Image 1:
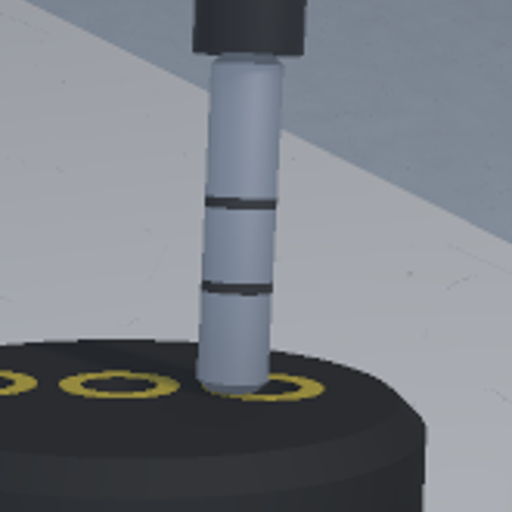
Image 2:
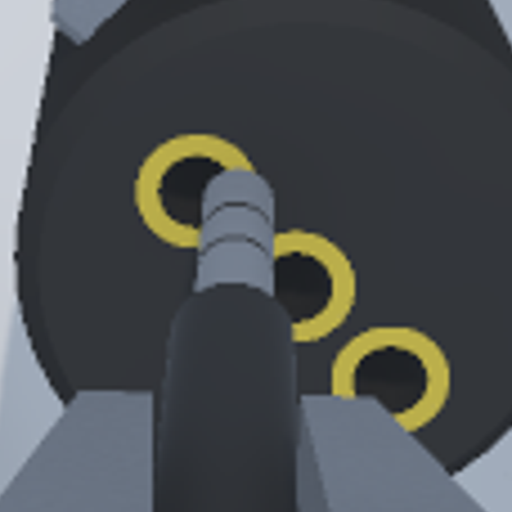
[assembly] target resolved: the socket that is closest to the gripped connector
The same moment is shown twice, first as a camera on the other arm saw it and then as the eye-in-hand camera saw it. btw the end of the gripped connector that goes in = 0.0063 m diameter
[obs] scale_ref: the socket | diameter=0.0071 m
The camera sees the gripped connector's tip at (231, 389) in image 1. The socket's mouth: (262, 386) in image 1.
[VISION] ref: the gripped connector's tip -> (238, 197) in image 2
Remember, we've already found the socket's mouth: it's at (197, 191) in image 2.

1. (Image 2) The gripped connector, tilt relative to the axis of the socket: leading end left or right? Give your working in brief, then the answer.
Leading end at (238, 197)
50 mm back along its center line: (226, 466)
If it were straight, that would be at (257, 467)
The difference has a component of 30.9 px left
At about 14.58 px/mm, that's 30.9 / 14.58 = 2.1 mm
Its back end leans asin(2.1 / 50) = 2° that way, so its leading end points right
Answer: Right
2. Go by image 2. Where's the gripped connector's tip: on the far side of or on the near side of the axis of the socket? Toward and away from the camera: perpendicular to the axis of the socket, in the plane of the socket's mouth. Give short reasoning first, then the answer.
Image 2: leading end at (238, 197), socket at (197, 191)
Image 1: leading end at (231, 389), socket at (262, 386)
Let g be the gap along the axis, d the offset away from image 2's camera, and s the offset to the right in image 2
s ≈ 3.8 mm
In image 2 it looks 0.6 mm out along the axis: 0.37 g + 0.93 d - 0.02 s = 0.6
In image 1 it looks -0.3 mm out along the axis: 0.98 g + 0.13 d - 0.17 s = -0.3
Solving: g = 0.3 mm, d = 0.6 mm
Answer: Far side
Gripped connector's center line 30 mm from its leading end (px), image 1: (247, 54)
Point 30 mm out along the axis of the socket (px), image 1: (269, 56)
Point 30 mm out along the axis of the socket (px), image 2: (200, 333)
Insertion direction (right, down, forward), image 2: [0.01, -0.27, 0.96]
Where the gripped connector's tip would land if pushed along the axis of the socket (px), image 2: (238, 196)
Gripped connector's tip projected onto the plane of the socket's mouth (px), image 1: (231, 392)
